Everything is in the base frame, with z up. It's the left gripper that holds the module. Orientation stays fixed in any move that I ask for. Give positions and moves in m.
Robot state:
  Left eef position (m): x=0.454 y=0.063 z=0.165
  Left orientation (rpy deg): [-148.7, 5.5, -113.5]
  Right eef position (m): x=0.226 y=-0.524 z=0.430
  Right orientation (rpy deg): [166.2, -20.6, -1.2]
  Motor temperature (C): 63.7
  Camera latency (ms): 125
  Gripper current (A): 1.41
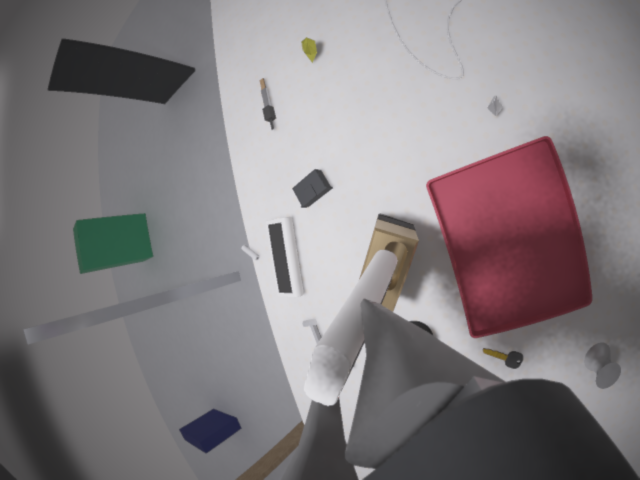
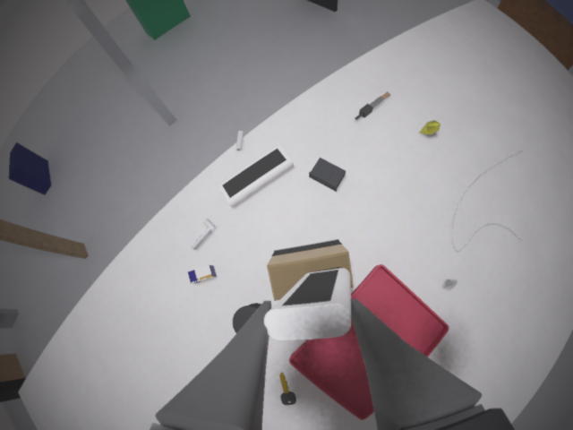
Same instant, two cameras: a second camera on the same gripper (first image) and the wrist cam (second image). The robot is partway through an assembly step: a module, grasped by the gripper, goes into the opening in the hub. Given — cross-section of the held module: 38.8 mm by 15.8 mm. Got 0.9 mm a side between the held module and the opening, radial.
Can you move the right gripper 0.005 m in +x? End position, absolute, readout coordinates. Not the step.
x=0.231 y=-0.524 z=0.430
